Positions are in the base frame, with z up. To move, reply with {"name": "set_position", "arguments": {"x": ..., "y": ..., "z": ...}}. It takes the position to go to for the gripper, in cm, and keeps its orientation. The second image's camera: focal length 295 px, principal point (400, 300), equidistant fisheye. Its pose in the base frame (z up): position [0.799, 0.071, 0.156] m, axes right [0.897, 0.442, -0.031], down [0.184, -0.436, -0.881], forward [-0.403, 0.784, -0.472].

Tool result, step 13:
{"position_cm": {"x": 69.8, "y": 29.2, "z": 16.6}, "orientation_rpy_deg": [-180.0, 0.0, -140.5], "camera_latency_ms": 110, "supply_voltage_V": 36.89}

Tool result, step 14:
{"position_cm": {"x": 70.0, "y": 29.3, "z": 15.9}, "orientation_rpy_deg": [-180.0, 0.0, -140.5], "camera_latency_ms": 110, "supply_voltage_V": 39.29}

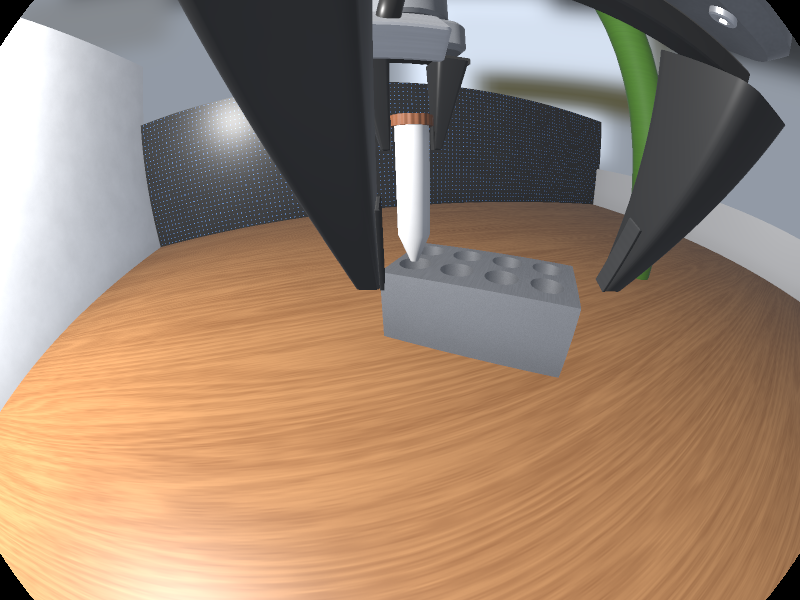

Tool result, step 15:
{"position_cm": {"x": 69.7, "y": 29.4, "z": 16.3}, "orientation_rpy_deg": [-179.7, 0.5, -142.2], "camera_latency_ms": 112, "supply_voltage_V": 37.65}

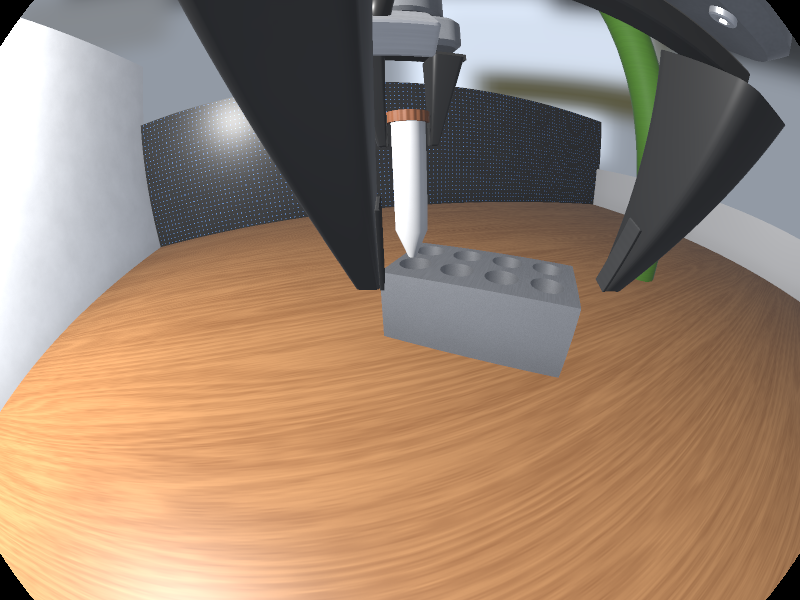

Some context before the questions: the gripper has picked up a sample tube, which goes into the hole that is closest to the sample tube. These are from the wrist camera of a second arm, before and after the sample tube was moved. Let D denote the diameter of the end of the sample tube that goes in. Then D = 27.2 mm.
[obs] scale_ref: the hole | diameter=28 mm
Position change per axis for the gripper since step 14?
{"x": -0.3, "y": 0.1, "z": 0.4}

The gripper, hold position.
{"name": "set_position", "arguments": {"x": 69.7, "y": 29.4, "z": 16.3}}
